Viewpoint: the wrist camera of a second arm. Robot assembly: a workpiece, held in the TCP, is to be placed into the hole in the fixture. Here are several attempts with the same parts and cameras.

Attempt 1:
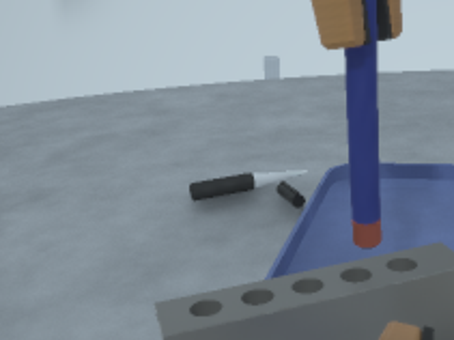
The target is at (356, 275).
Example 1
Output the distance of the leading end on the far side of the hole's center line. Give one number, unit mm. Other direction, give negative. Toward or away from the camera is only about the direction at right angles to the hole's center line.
6.0
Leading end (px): (367, 242)

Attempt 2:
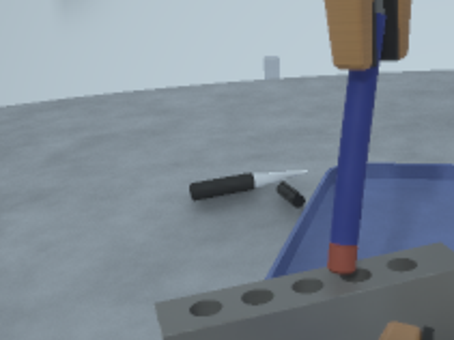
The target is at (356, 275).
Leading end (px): (341, 271)

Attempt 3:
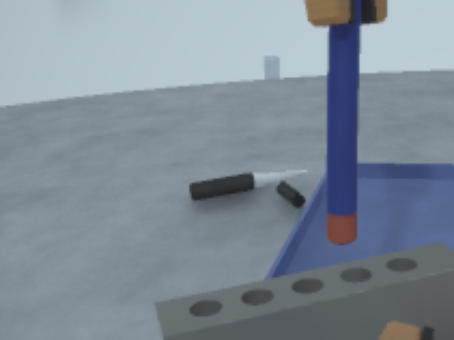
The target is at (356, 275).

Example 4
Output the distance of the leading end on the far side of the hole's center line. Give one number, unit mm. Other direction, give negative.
-1.2
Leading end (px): (341, 240)

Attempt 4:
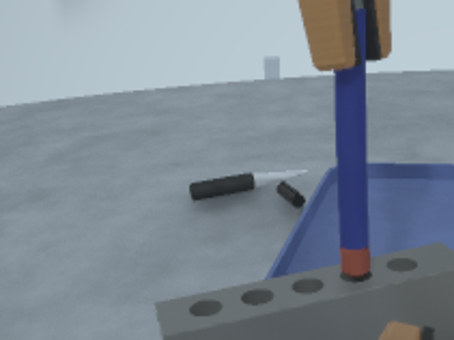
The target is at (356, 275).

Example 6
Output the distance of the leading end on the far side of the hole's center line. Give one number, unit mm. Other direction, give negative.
0.0
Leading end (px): (355, 271)

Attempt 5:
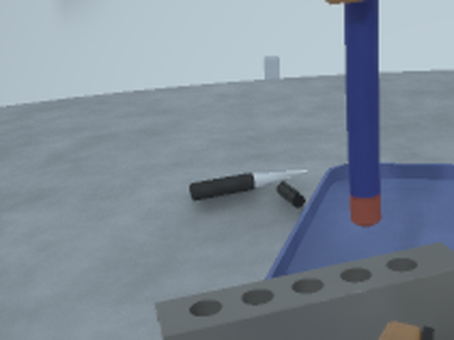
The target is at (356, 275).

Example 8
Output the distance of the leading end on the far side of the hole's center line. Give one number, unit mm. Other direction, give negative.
-6.6
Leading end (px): (366, 221)

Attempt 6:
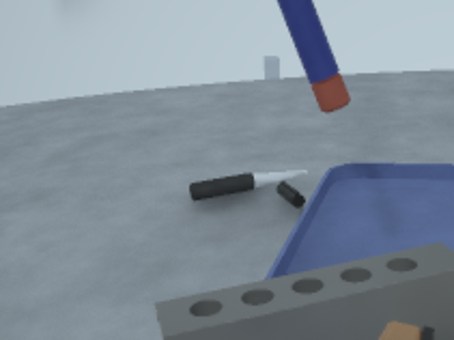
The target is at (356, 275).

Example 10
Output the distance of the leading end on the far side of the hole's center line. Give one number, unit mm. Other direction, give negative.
-2.3
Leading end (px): (336, 107)

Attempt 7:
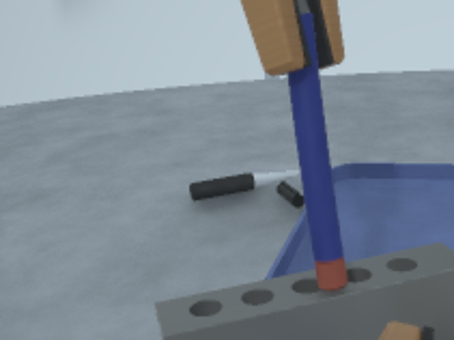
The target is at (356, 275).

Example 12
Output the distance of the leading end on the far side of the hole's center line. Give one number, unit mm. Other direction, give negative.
-8.6
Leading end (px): (333, 286)

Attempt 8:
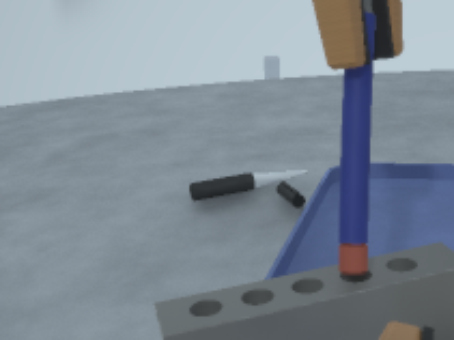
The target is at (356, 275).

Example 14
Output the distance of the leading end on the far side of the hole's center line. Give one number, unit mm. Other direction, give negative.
-3.7
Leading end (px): (353, 273)
